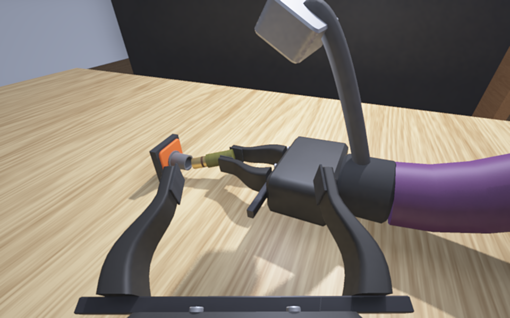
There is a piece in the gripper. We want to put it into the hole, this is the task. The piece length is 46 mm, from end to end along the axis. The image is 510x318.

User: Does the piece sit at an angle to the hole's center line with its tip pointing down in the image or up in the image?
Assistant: down
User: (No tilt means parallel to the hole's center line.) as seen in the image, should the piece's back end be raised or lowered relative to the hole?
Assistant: it should be lowered.
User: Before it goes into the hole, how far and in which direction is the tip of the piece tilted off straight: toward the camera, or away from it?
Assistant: 7° toward the camera
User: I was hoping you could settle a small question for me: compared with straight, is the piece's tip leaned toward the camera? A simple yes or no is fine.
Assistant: Yes
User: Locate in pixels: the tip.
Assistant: [193, 163]
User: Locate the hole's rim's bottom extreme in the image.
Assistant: [187, 169]
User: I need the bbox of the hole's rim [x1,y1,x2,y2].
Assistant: [185, 156, 192, 169]
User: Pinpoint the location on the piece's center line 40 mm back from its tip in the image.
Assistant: [227, 157]
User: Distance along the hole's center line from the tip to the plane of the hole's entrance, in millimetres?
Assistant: 4.3 mm
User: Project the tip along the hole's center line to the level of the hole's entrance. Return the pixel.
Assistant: [190, 163]
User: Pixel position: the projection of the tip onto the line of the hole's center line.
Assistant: [192, 163]
